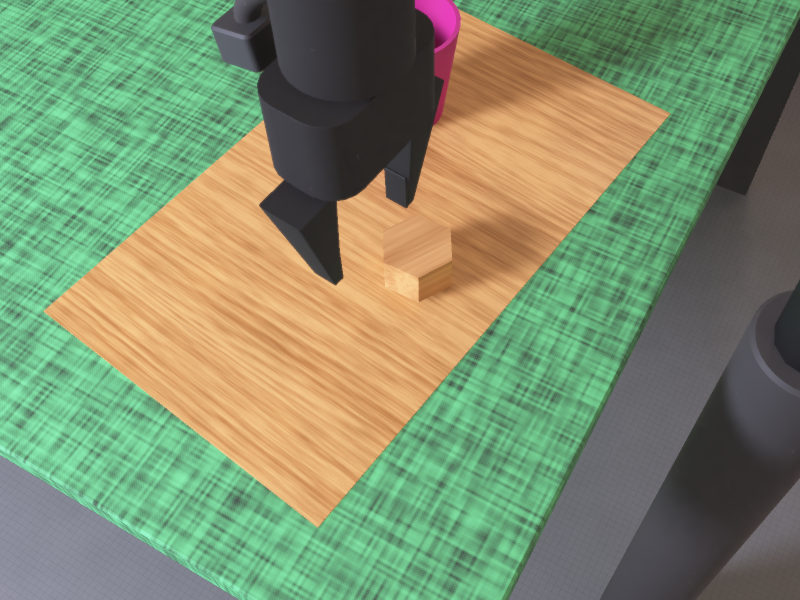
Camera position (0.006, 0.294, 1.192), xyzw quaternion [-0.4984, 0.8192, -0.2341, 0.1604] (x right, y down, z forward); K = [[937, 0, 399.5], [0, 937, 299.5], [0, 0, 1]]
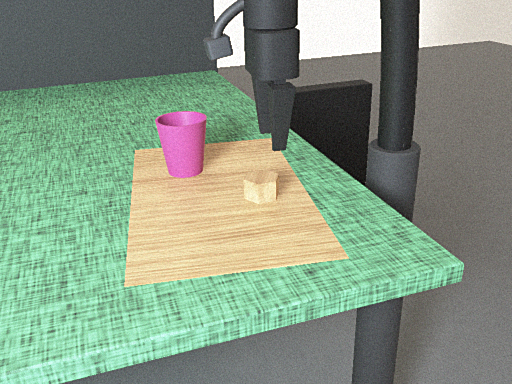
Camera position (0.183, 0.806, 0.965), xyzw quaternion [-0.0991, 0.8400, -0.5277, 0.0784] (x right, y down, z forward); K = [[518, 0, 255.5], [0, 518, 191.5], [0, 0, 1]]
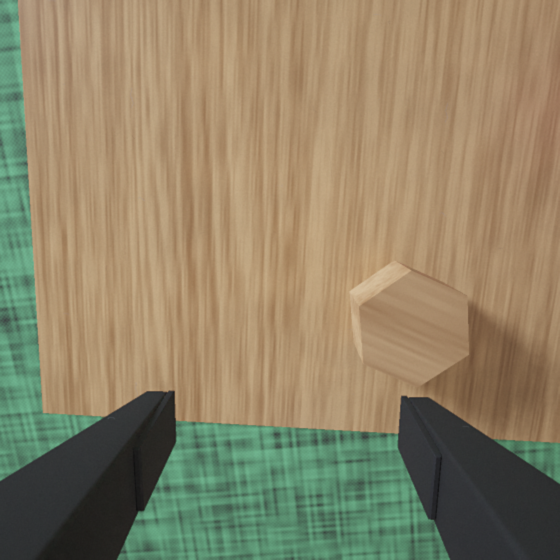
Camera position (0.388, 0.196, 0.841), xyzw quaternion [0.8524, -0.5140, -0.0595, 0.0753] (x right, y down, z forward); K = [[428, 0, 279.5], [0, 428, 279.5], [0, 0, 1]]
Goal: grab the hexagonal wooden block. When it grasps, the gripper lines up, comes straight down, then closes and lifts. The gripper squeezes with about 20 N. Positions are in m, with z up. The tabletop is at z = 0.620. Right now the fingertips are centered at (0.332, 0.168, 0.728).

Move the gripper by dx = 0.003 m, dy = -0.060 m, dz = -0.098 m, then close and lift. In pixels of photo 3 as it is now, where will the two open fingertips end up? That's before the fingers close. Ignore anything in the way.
(330, 367) and (454, 370)

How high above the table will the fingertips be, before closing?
0.010 m

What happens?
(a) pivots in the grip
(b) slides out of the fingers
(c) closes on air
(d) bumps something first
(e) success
b
